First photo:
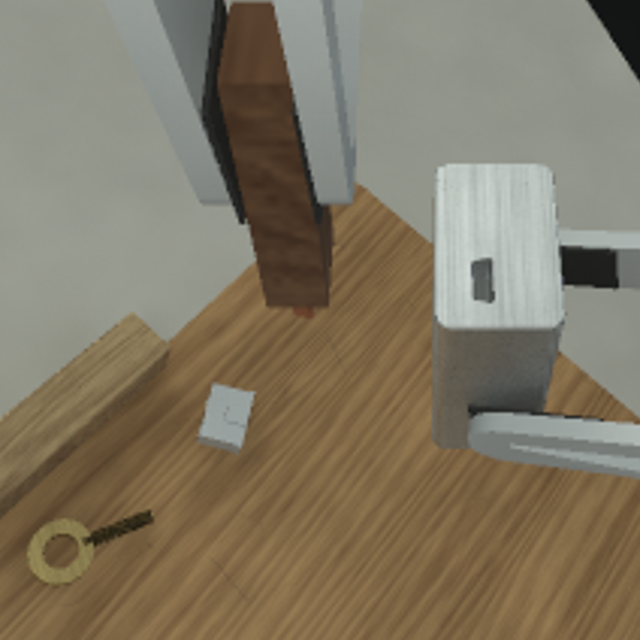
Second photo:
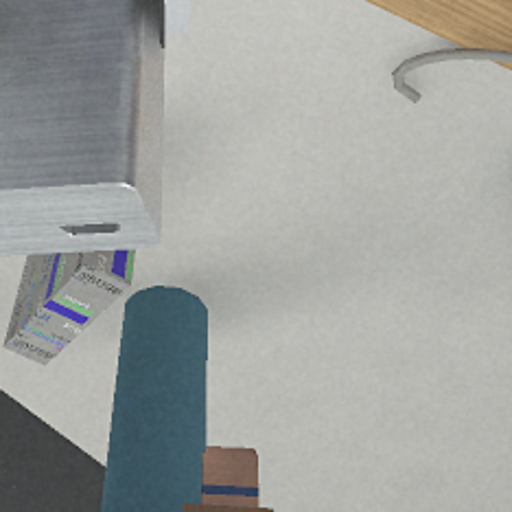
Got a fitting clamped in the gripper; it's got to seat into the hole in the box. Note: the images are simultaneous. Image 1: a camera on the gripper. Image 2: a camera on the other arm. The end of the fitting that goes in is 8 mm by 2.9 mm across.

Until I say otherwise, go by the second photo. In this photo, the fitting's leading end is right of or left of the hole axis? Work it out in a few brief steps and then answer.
Tip at (231, 448), hole at (91, 229)
Gap along the axis ≈ 22.7 mm
Pushed straight in, it lands at (226, 288)
Its miss has a component of 135.2 px right
Scale that way ≈ 6.58 px/mm
Offset = 135.2 / 6.58 = 20.5 mm
=> right

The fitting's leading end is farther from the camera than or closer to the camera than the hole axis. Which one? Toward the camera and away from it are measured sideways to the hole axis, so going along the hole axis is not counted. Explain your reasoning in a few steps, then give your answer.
The second photo: tip at (231, 448), hole at (91, 229)
The first photo: tip at (306, 297), hole at (482, 280)
Let g be the gap along the axis, d the offset away from the second photo's camera, and s the offset to the right in the second photo
s ≈ 20.6 mm
In the second photo it looks 29.0 mm out along the axis: 0.93 g + 0.37 d - 0.04 s = 29.0
In the first photo it looks -24.9 mm across the axis (right is positive): -1.0 d - 0.08 s = -24.9
Solving: g = 22.8 mm, d = 23.3 mm
=> farther

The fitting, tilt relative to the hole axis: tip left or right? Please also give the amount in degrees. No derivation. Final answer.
right, 3°

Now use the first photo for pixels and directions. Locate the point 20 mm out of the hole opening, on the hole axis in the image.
(488, 215)

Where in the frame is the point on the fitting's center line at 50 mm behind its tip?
(264, 50)

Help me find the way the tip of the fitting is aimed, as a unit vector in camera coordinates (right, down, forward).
[-0.02, 0.65, 0.76]

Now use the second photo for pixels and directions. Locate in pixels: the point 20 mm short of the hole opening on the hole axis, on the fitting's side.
(78, 386)

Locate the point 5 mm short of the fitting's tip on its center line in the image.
(230, 489)

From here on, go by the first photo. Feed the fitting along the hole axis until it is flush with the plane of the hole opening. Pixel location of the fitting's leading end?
(317, 367)
